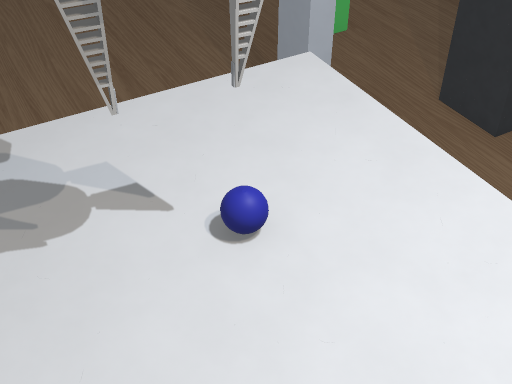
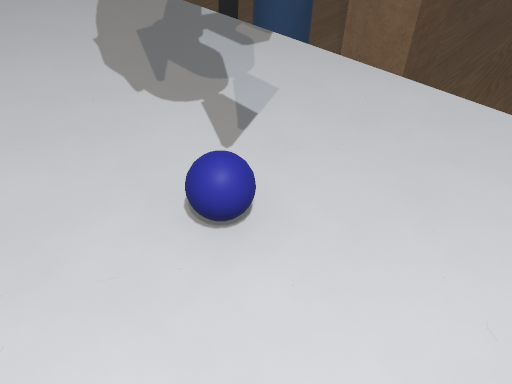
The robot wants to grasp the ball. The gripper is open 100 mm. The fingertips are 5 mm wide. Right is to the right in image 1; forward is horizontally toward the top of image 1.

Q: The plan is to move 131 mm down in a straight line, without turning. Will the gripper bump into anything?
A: Yes.
